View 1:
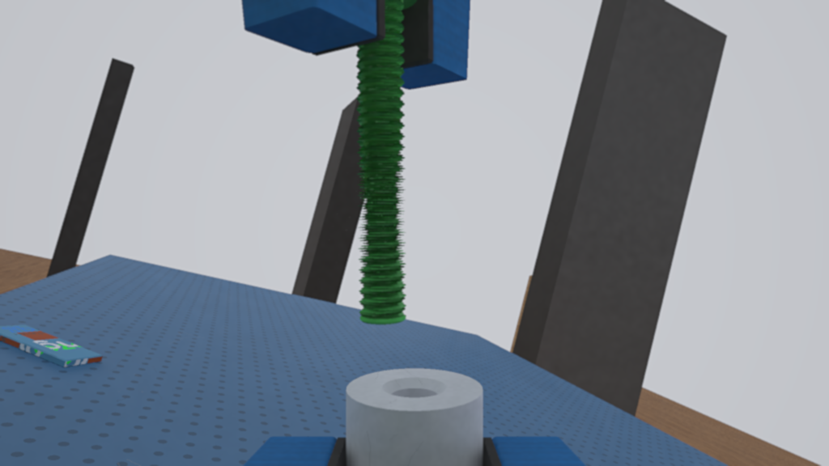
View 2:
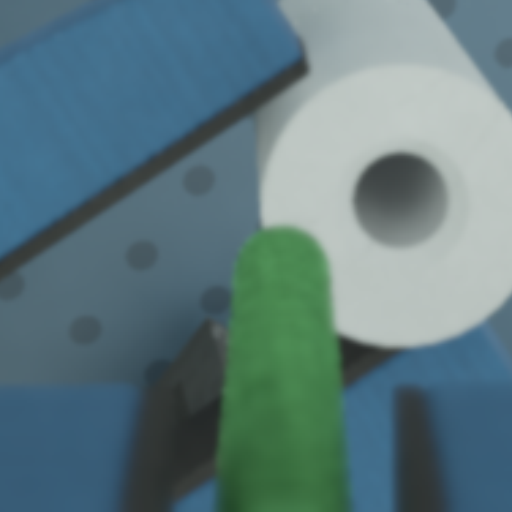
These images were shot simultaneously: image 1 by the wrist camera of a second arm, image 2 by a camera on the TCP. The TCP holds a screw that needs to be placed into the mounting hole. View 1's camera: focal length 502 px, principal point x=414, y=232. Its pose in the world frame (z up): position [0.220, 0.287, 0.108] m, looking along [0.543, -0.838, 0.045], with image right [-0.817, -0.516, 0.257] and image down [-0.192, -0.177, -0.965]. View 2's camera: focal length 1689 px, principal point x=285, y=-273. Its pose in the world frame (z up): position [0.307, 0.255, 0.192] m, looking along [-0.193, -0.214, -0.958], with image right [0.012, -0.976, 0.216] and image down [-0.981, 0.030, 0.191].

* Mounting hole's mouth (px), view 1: x=414, y=386
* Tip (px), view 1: x=382, y=320
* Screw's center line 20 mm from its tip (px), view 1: x=381, y=159
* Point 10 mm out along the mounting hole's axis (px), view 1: x=414, y=315
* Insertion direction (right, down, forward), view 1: [0.00, 1.00, 0.00]
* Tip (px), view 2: x=282, y=270
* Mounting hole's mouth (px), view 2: x=402, y=205
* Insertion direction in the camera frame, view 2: [-0.04, 0.00, 1.00]
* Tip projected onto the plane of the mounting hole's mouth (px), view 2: x=277, y=219
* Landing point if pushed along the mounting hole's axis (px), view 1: x=382, y=405

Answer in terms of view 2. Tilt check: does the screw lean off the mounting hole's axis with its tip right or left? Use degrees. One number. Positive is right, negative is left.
2.1

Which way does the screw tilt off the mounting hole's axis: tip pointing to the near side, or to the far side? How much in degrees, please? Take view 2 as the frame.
0.3° to the near side

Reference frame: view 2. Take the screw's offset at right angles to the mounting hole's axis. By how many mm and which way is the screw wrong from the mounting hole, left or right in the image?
8.4 mm left

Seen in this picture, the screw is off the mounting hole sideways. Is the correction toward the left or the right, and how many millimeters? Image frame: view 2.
Toward the right, 8.4 mm
